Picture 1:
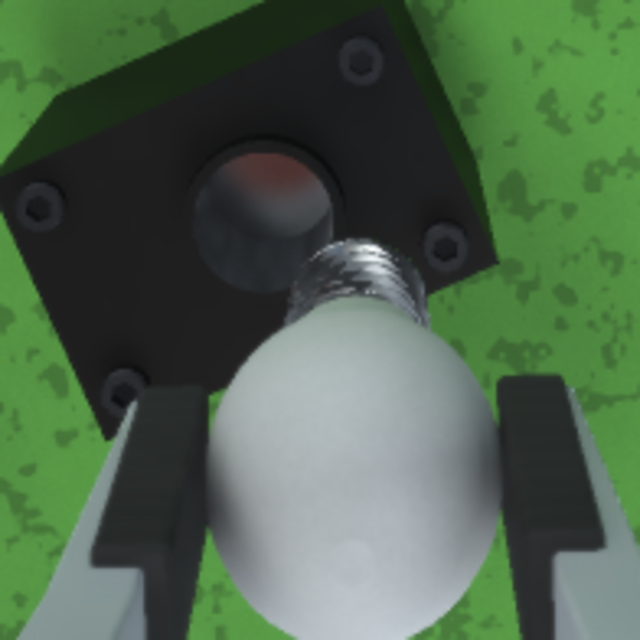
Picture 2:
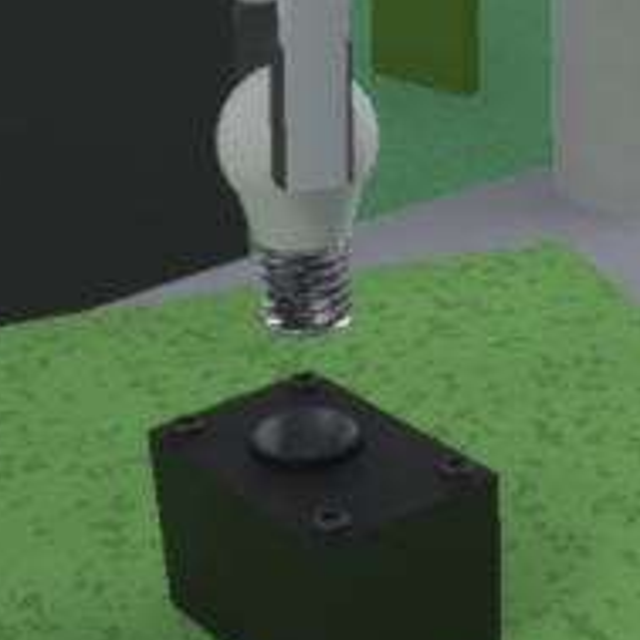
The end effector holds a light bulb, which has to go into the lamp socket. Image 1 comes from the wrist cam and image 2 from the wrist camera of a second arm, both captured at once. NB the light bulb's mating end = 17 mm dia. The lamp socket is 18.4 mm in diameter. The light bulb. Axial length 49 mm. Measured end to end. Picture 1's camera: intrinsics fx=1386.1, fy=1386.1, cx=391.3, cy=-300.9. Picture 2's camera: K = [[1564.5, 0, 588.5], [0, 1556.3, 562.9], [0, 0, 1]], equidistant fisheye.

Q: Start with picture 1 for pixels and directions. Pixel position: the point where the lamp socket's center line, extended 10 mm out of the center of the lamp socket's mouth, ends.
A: (257, 253)
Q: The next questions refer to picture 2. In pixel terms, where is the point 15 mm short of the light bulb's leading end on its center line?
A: (303, 244)
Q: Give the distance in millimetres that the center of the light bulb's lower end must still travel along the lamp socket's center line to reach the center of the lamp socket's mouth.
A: 16.3 mm
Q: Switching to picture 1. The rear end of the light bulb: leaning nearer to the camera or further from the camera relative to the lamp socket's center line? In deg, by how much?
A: 0 degrees
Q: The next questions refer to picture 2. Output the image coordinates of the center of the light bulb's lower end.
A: (307, 320)
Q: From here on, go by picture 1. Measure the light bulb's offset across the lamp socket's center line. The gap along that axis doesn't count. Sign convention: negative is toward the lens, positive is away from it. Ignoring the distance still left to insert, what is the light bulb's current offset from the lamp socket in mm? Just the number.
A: 2.2
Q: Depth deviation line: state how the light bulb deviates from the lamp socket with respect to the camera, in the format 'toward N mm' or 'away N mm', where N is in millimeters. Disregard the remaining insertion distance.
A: away 2.2 mm
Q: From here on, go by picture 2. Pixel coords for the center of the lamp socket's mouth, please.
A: (306, 431)
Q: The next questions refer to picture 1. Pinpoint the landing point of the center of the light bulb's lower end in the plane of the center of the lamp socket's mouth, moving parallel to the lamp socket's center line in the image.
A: (359, 249)
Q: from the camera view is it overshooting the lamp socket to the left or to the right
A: to the right
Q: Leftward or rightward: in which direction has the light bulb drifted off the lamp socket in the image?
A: Rightward
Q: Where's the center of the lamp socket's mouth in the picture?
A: (263, 222)
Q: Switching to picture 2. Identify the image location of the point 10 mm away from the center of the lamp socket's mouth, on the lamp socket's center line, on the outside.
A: (302, 382)
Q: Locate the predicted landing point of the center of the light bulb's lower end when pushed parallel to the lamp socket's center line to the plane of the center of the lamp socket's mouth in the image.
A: (312, 399)
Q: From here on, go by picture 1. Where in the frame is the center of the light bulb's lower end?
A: (358, 304)
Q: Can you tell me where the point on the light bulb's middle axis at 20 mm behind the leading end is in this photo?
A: (356, 389)
